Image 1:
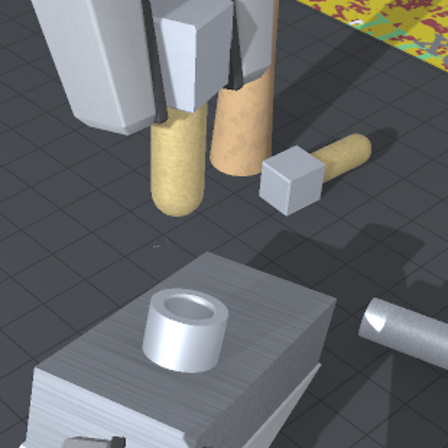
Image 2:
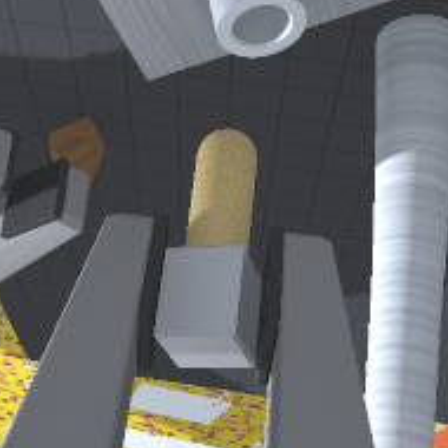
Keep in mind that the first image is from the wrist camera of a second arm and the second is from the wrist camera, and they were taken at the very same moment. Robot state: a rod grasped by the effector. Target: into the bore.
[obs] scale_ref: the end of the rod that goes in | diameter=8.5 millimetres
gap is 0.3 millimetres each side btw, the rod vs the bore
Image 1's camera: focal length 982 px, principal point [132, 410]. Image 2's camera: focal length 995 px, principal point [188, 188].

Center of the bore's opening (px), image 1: [189, 306]
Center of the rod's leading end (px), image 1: [177, 211]
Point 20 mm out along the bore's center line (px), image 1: [211, 202]
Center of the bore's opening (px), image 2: [261, 26]
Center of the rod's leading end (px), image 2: [229, 134]
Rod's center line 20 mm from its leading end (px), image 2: [215, 256]
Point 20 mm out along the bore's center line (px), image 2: [287, 128]
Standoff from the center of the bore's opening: 0.0197 m
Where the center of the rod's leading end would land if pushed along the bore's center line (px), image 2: [208, 34]
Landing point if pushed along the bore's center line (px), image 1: [157, 317]

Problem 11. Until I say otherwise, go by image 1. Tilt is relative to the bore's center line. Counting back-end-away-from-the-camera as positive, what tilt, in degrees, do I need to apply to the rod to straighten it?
13 degrees

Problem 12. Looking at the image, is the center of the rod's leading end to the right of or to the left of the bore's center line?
Left

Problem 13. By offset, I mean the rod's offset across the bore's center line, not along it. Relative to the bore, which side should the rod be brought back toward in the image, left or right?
Right

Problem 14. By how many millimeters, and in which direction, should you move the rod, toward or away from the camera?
6.6 mm away from the camera

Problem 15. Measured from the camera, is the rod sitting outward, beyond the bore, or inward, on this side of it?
Inward

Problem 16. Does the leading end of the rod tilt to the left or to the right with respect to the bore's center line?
Right

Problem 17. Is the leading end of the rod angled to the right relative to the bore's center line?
Yes
